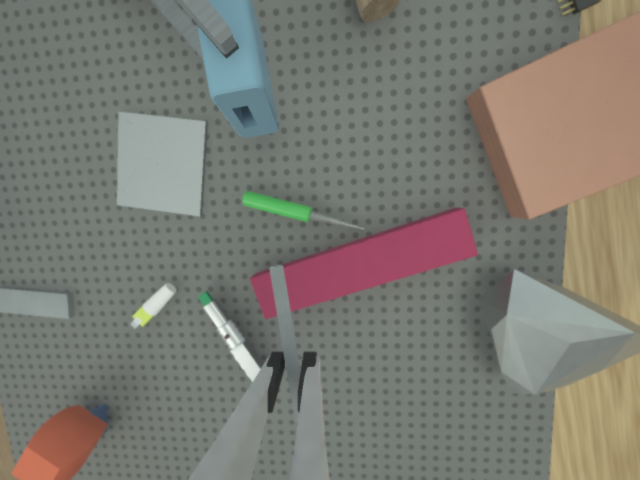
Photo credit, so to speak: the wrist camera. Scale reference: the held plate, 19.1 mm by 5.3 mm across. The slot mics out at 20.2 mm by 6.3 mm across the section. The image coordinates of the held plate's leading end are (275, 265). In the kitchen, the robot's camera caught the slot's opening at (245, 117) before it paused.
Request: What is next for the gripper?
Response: Turn the held plate 10.4° counterclockwise, as seen from its rear end. Move the held plate 0.7 mm left and 1.9 mm away from the camera. Then slide it straight in.

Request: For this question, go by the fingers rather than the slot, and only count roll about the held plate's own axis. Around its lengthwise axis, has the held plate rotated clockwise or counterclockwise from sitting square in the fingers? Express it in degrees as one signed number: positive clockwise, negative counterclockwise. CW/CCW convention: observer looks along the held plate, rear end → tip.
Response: 10.0
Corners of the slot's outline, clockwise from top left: (231, 108), (247, 105), (258, 125), (244, 128)
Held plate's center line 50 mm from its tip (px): (295, 385)
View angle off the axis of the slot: 65.8°
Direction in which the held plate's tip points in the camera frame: [-0.17, -0.98, 0.04]
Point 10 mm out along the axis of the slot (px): (250, 140)
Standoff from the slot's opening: 64.2 mm
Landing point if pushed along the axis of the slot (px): (247, 115)
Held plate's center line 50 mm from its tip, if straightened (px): (297, 383)
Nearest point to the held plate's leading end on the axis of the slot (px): (273, 265)
